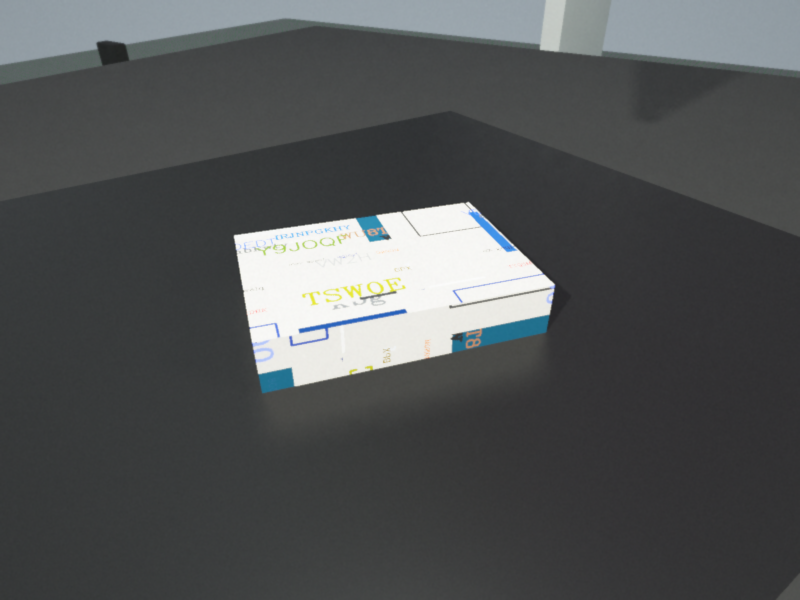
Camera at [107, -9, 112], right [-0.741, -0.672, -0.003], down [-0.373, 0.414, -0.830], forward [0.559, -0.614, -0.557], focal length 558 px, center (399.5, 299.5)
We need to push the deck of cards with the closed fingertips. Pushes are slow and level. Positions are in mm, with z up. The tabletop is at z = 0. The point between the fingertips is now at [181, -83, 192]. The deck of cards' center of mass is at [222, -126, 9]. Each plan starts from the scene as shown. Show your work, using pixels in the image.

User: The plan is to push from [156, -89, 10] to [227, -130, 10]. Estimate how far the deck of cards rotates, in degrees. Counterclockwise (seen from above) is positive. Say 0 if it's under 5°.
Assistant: Center of mass: [382, 281]
Path: [475, 438] to [379, 271]
Looking along the push, its line passes 1 mm right of the center of mass.
That leaves almost no lever to turn it.
Answer: 0

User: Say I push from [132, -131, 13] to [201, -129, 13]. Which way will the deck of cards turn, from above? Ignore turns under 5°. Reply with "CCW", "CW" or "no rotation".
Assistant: Center of mass: [382, 281]
Path: [647, 383] to [436, 290]
Looking along the push, its line passes 3 mm right of the center of mass.
The fingertip meets that side 32° from head-on, so it slides along it, and the force ends up right of the center of mass.
That turns it counterclockwise.
Answer: CCW

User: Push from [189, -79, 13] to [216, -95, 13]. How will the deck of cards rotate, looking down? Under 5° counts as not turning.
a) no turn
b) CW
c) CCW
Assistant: Center of mass: [382, 281]
Path: [349, 384] to [325, 318]
Looking along the push, its line passes 24 mm left of the center of mass.
Pushing on the left turns it clockwise.
Answer: b
